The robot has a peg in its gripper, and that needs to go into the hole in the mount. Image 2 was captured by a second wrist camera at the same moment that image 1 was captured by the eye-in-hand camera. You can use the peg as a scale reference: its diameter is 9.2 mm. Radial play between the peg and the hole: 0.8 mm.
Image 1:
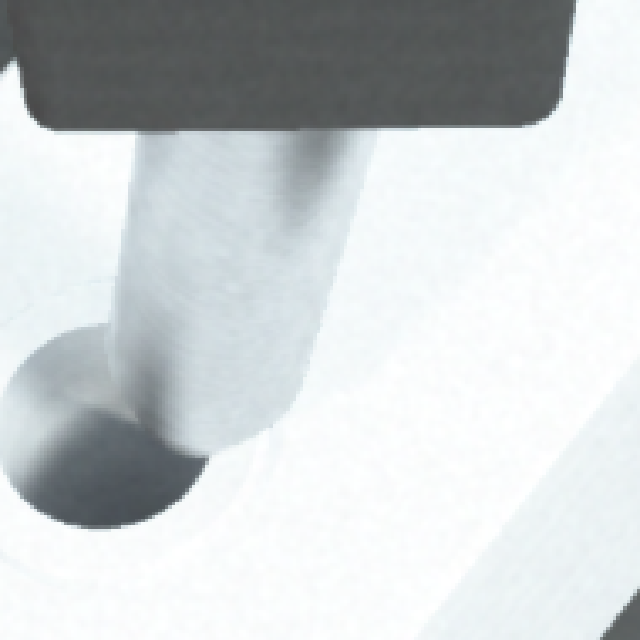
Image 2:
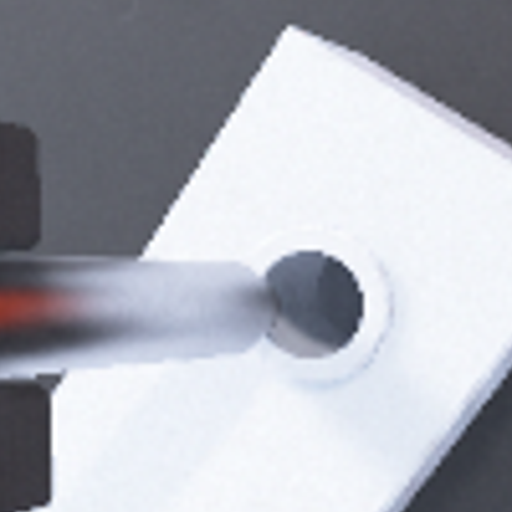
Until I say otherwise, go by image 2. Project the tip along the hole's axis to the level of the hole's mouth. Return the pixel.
[262, 305]
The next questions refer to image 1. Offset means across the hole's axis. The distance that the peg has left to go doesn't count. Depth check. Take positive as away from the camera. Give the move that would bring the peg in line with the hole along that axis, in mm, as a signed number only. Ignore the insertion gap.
+1
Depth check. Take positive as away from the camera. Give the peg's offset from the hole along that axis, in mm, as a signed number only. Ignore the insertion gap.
-1
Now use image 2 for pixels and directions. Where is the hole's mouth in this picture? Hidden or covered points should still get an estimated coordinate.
[308, 304]
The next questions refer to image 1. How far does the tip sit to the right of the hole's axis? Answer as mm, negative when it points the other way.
+4
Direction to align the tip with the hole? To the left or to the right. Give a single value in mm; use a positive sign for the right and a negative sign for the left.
-4
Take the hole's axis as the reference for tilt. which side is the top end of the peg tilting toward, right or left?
right
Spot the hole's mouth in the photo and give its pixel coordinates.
[105, 425]
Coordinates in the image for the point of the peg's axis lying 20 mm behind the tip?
[241, 196]
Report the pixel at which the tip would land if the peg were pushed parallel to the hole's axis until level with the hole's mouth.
[202, 425]
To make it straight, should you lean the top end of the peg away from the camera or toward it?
away
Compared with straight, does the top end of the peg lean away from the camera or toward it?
toward
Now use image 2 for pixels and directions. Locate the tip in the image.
[254, 306]
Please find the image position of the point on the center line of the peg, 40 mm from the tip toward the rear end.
[7, 317]
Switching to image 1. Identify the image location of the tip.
[196, 400]
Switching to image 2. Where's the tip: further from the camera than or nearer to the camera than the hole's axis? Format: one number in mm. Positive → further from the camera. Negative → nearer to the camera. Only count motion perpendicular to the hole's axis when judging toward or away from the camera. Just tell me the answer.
+5
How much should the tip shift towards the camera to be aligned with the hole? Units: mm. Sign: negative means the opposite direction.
+5
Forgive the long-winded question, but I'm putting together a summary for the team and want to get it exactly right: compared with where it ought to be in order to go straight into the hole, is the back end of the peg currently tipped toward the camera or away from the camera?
Away
